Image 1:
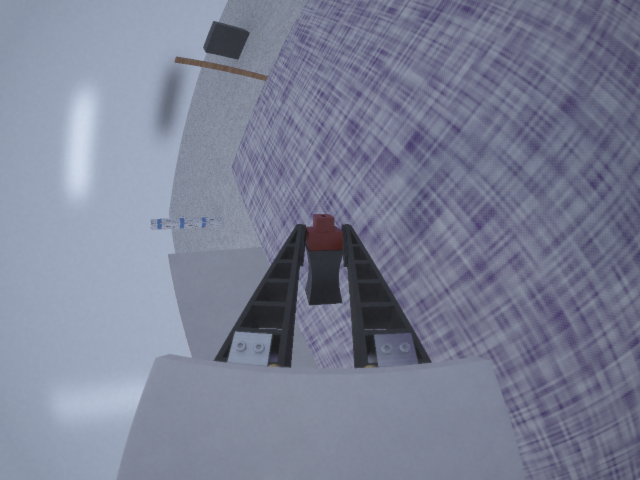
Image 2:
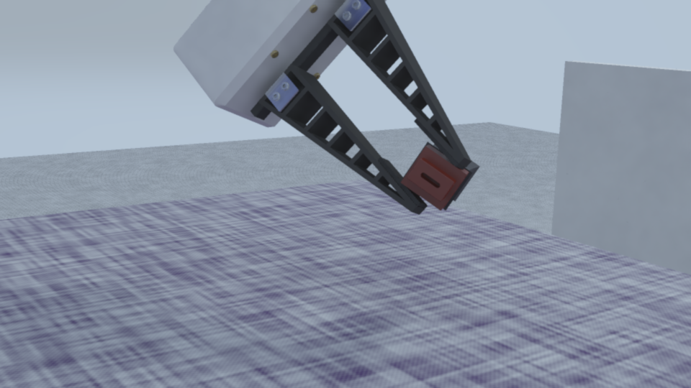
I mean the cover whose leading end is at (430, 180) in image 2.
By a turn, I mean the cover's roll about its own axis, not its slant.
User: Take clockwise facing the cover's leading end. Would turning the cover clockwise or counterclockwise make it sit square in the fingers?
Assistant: clockwise

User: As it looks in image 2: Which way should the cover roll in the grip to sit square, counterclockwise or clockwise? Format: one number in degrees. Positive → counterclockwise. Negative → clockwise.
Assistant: -9

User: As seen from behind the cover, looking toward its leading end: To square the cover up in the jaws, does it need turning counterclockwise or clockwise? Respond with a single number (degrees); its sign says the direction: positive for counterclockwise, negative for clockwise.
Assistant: 9
